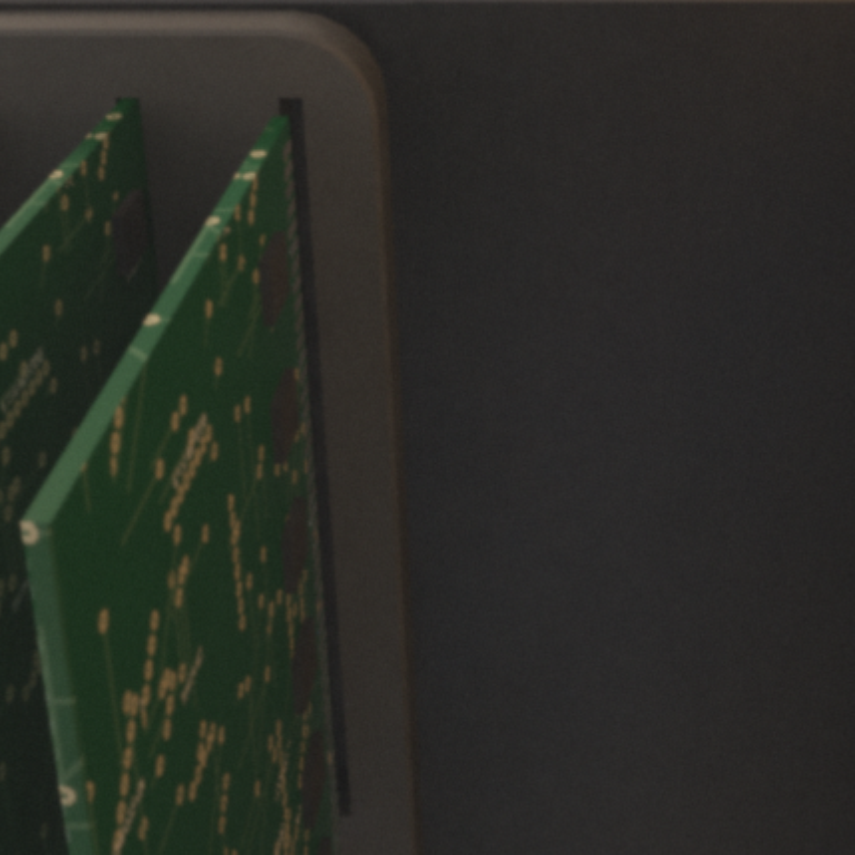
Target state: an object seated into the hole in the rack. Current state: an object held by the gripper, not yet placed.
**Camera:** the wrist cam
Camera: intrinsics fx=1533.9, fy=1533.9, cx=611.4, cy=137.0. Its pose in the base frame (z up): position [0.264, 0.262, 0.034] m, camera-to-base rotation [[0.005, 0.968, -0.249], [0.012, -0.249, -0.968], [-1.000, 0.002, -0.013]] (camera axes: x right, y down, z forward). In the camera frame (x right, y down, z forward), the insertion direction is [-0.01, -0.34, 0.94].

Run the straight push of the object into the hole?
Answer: Yes. It's lined up and straight, so slide it straight in.
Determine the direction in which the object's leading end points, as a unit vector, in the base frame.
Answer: [-0.56, -0.83, 0.00]
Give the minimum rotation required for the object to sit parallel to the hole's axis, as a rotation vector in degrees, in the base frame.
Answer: [0, 0, 0]
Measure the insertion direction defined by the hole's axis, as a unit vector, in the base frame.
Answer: [-0.56, -0.83, 0.00]
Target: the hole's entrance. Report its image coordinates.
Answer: (318, 489)
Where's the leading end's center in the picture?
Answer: (310, 514)
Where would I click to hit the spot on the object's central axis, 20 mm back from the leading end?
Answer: (272, 636)
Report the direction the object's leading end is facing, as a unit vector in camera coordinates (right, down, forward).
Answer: [-0.01, -0.33, 0.94]
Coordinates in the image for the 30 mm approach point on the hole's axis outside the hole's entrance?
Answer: (262, 673)
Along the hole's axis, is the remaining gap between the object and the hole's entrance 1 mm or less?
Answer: No
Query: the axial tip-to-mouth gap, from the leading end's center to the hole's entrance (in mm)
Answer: 5
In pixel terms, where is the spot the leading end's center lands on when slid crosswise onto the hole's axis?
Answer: (310, 515)
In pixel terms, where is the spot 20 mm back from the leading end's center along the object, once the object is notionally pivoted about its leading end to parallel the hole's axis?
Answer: (273, 636)
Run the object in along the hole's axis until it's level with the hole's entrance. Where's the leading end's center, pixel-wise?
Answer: (318, 488)
